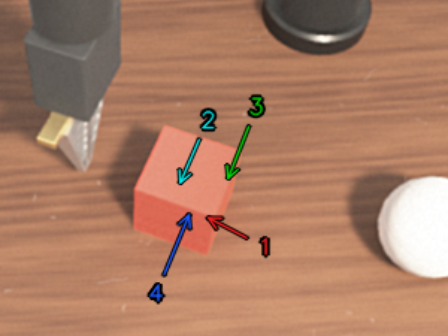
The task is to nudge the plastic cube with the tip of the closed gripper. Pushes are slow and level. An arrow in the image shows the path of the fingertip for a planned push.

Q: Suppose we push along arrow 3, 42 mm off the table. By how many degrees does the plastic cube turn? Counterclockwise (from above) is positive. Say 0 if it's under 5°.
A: -26

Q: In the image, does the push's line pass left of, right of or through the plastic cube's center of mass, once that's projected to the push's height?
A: Right of it

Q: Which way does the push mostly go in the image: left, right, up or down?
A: down
